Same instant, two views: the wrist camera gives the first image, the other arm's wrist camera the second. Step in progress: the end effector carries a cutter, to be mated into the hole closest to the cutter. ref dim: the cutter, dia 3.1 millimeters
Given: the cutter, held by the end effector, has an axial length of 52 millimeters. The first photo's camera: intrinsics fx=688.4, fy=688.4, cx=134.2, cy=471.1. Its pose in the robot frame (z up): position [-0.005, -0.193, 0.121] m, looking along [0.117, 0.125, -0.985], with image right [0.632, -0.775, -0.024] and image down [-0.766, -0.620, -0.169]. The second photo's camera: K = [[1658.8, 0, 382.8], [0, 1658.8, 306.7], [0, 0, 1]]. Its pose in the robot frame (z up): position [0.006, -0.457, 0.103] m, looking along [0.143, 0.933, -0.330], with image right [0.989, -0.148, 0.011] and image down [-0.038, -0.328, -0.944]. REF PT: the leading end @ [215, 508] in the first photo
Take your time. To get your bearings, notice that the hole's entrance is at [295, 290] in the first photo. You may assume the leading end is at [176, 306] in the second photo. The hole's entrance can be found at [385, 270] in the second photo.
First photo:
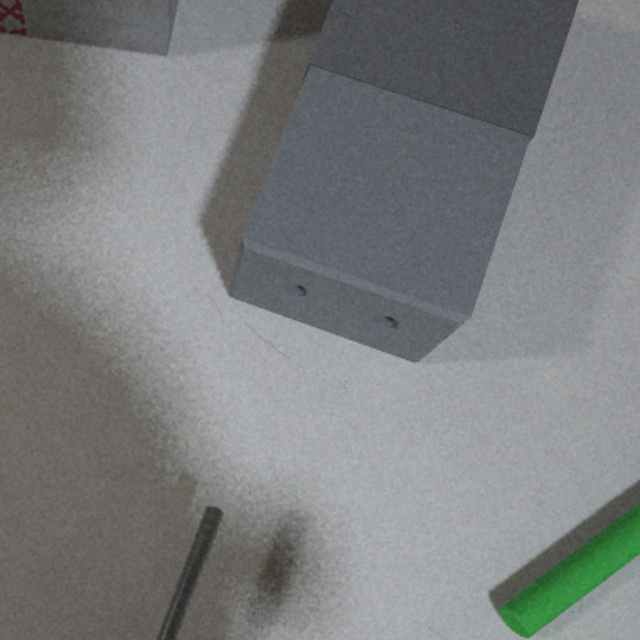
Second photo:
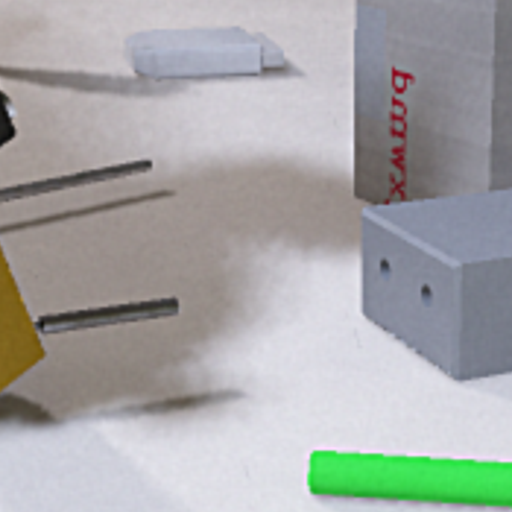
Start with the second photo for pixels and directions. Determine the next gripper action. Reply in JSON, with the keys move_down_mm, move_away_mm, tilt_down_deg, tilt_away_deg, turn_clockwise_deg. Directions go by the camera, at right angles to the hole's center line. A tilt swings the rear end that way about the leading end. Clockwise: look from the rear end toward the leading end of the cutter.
{"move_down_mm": -1.1, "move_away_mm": 0.0, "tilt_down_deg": 0, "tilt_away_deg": 0, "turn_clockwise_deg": 0}
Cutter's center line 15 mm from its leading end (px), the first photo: [182, 596]
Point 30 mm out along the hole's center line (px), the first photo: [233, 454]
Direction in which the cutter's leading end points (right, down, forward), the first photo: [0.37, -0.92, 0.15]
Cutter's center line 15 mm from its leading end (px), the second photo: [89, 318]
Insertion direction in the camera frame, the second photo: [0.90, -0.14, 0.42]
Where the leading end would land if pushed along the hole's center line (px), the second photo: [386, 276]
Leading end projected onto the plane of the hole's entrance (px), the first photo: [296, 293]
